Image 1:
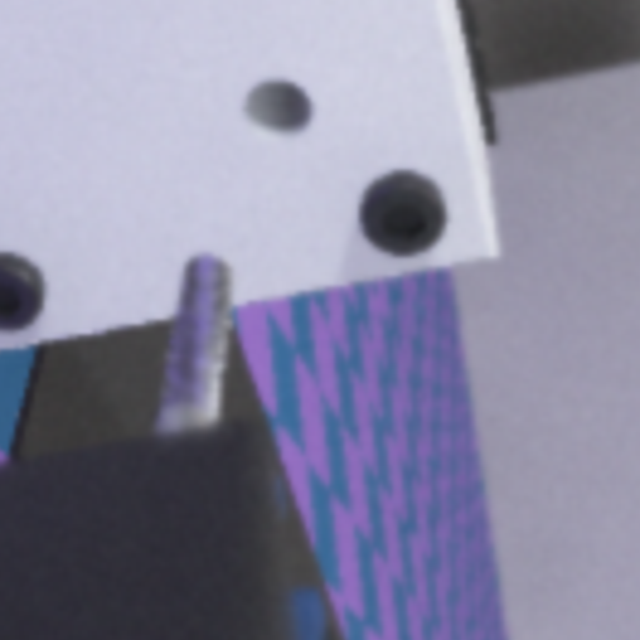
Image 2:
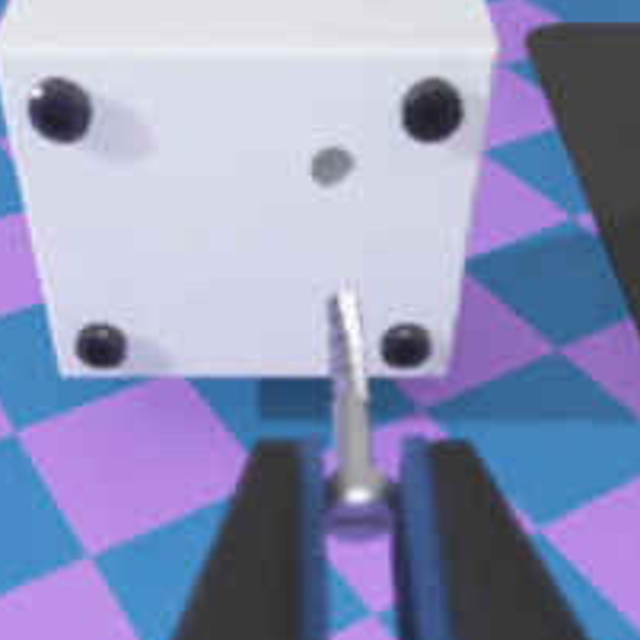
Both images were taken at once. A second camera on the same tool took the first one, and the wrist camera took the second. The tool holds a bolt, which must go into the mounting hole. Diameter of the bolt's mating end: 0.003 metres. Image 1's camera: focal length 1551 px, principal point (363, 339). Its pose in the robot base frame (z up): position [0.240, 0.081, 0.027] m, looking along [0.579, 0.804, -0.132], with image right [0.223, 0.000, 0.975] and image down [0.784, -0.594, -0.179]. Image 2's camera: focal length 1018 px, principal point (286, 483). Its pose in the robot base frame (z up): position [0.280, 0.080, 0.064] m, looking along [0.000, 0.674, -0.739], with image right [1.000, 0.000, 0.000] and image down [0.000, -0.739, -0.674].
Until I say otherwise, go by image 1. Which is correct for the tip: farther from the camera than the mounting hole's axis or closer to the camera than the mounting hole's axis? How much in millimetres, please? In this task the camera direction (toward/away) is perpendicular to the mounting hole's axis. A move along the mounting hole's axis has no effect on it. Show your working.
Image 1: tip at (209, 273), mounting hole at (278, 110)
Image 2: tip at (342, 302), mounting hole at (332, 168)
Let g be the gap along the axis, d the offset away from image 1's camera, and s the offset to the right in image 1
s ≈ -2.9 mm
In image 1 it looks 9.3 mm out along the axis: 0.47 g + 0.88 d + 0.03 s = 9.3
In image 2 it looks 0.2 mm across the axis (right is positive): 0.9 d + 0.44 s = 0.2
Solving: g = 16.9 mm, d = 1.6 mm
Final answer: Farther, 1.6 mm

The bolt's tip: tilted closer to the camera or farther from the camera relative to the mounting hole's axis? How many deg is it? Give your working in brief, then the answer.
If it were straight, the bolt would be seen about 34° from end-on
It's seen about 35° from end-on
Its rear end leans 35 - 34 = 1° farther from the camera, so its tip points closer to the camera
Final answer: Closer, 1 degree
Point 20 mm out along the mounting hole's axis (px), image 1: (261, 288)
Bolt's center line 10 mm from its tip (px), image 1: (191, 387)
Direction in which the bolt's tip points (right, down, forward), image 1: [0.01, -0.61, 0.79]
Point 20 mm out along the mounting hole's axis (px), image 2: (340, 295)
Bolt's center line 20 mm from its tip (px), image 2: (355, 470)
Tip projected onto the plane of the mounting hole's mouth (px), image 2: (336, 197)
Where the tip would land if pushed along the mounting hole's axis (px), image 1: (230, 126)

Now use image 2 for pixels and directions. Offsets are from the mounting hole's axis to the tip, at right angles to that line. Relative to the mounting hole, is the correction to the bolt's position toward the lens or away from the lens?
Toward the lens
